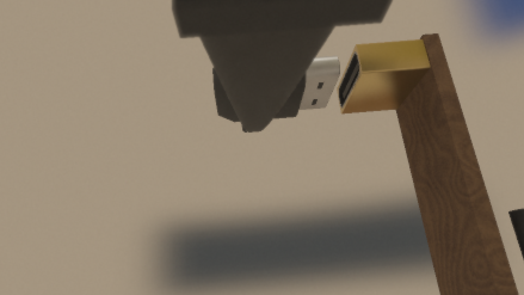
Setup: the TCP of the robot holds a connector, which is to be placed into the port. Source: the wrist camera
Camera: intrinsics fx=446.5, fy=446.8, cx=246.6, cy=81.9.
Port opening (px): [348, 82]
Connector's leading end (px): [330, 83]
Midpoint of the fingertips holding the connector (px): [249, 96]
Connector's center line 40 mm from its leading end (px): [223, 92]
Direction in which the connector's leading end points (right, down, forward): [1.00, -0.08, 0.04]
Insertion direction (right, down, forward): [1.00, -0.08, 0.03]
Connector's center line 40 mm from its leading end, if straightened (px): [223, 92]
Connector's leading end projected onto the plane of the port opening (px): [348, 82]
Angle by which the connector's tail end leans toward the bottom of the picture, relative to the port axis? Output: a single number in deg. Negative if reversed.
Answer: 0.0
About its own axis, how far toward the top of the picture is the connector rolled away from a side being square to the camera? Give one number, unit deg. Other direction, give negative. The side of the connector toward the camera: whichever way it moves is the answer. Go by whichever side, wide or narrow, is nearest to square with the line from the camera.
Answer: +23.9
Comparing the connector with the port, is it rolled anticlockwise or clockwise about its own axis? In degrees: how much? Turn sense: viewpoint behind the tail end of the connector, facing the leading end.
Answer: 0.0°
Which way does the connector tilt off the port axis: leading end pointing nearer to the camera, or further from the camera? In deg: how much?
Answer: Further, 0.6°
